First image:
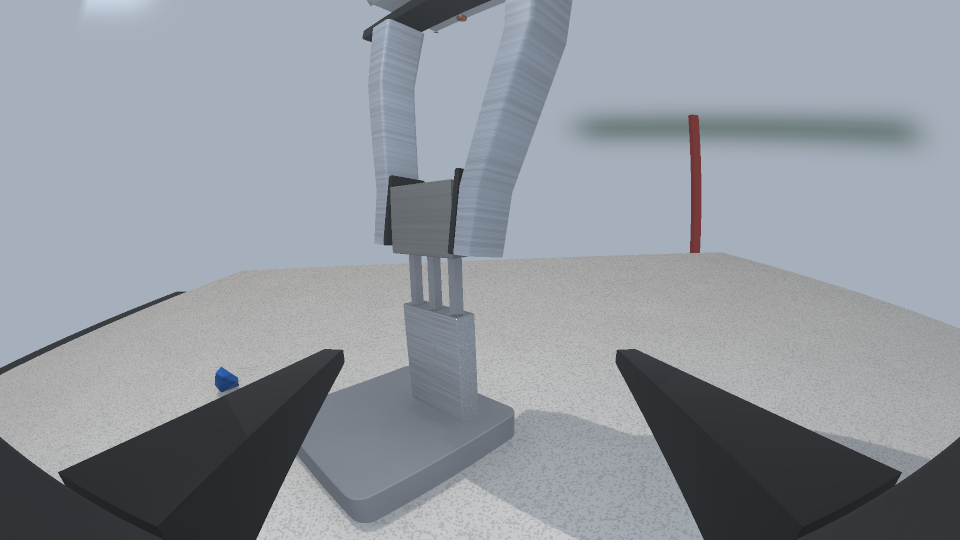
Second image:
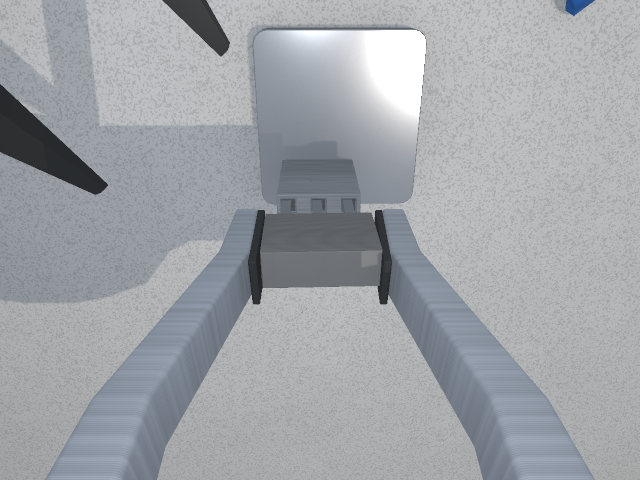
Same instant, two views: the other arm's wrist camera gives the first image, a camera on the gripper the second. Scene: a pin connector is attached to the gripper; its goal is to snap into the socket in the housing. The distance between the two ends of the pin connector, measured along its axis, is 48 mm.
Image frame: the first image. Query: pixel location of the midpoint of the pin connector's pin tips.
(436, 307)
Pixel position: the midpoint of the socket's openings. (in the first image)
(436, 308)
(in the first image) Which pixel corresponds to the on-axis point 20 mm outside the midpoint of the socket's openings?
(433, 258)
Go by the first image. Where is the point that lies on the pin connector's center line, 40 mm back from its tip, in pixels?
(431, 205)
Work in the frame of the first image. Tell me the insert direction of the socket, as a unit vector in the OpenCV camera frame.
[0.04, 0.98, 0.19]
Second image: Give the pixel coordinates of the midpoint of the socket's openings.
(318, 205)
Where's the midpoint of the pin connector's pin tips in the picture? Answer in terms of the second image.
(316, 204)
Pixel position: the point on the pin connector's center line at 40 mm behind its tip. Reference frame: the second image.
(320, 256)
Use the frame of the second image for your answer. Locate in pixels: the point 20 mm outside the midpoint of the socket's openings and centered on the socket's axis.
(319, 227)
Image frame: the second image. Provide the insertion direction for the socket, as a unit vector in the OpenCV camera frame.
[-0.02, -0.46, 0.89]
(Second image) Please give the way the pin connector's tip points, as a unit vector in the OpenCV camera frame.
[-0.04, -0.49, 0.87]
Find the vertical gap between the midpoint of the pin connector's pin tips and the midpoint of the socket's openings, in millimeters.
0.5 mm
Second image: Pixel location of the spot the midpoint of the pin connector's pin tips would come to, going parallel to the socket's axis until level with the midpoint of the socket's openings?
(316, 203)
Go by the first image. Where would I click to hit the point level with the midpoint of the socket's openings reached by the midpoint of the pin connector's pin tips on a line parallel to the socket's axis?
(436, 309)
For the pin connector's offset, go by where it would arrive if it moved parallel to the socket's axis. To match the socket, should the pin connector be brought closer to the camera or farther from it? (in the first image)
Farther
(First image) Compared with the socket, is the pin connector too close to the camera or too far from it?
Too close
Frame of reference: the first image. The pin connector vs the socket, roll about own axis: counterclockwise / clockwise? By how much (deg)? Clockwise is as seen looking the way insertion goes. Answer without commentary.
clockwise, 0.1°
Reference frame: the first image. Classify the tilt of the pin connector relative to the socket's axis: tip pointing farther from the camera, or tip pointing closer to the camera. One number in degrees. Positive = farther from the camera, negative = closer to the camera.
-2.0
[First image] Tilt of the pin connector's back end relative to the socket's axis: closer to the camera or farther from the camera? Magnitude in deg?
farther, 2.0°
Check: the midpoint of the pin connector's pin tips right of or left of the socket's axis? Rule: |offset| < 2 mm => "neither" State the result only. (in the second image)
neither
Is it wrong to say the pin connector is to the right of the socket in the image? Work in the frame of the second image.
Yes
